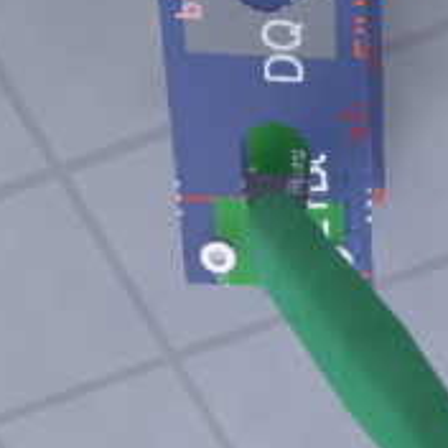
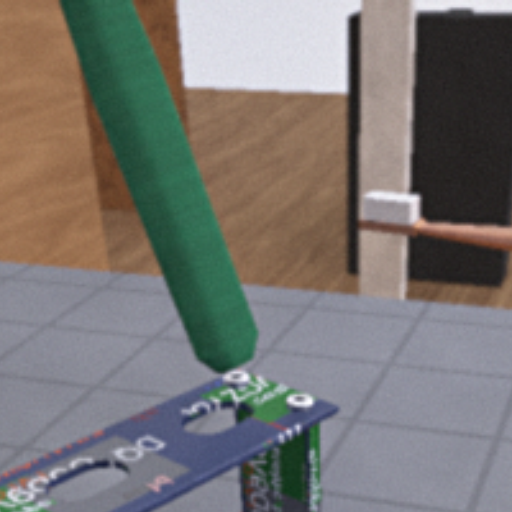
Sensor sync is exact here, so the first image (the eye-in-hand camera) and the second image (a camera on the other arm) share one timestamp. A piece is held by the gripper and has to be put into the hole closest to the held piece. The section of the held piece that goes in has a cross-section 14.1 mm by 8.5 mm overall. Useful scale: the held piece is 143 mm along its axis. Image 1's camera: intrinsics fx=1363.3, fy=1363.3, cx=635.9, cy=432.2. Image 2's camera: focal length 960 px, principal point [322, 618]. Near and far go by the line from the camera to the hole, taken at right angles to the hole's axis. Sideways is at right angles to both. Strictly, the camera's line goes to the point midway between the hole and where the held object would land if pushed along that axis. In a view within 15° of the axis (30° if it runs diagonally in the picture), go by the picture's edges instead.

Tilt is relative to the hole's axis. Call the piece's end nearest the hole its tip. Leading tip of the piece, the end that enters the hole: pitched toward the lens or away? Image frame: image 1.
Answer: Away

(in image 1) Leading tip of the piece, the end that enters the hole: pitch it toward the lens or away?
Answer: Toward the lens

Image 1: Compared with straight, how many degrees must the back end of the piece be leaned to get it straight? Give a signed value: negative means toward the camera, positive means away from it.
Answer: +11°

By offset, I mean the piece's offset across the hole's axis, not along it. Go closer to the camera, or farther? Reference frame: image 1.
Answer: Closer.

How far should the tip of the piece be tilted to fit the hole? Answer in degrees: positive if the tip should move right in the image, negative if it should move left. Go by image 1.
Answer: +19°

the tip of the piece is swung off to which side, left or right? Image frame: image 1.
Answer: left

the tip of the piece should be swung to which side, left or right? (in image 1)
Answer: right

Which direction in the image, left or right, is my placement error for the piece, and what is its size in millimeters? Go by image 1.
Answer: Right, 2 mm

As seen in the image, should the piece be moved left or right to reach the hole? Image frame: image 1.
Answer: Left
